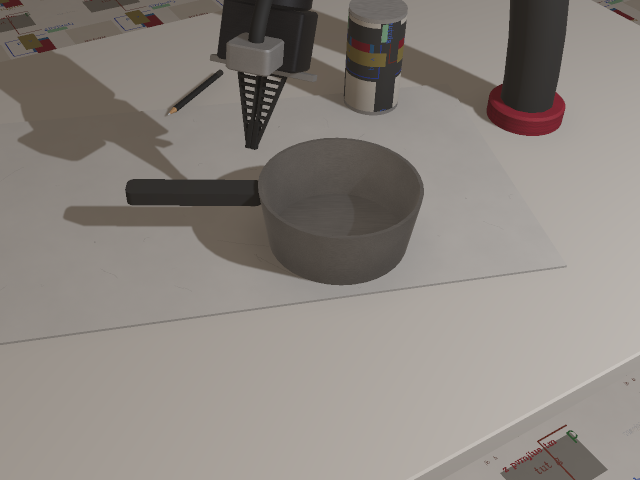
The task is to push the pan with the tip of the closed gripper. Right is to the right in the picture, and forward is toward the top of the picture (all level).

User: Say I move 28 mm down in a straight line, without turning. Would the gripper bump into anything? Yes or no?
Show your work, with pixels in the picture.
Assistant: Path of the gripper's tip: (251, 148) to (252, 172)
Height above the table: 71 mm to 43 mm
Nothing is in the way.
Answer: No
